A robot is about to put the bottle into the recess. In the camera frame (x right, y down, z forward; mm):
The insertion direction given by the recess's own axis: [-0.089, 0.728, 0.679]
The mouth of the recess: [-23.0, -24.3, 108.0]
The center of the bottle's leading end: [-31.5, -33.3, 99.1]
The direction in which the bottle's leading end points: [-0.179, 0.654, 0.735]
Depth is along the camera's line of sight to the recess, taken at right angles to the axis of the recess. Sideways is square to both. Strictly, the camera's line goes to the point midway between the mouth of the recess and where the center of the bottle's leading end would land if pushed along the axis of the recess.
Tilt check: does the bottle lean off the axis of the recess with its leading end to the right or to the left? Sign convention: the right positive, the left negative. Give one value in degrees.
-4
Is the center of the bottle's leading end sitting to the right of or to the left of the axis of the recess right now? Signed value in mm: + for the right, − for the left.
-9
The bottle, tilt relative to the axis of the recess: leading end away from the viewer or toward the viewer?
away
